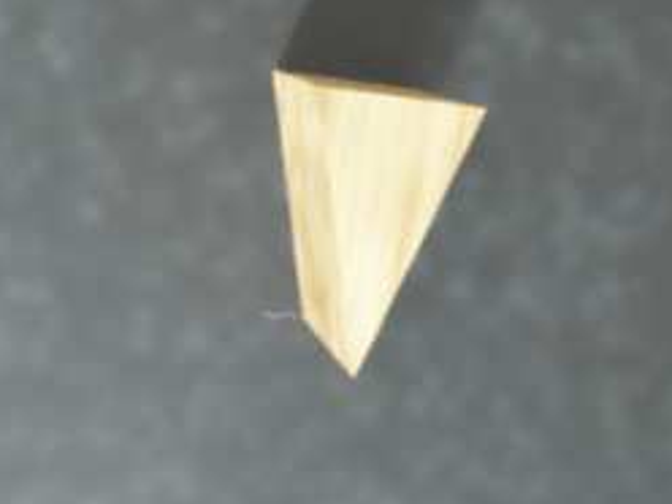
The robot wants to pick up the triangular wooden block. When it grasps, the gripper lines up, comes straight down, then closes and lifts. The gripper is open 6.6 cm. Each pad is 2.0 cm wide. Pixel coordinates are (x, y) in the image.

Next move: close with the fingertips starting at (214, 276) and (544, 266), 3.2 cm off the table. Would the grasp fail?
No
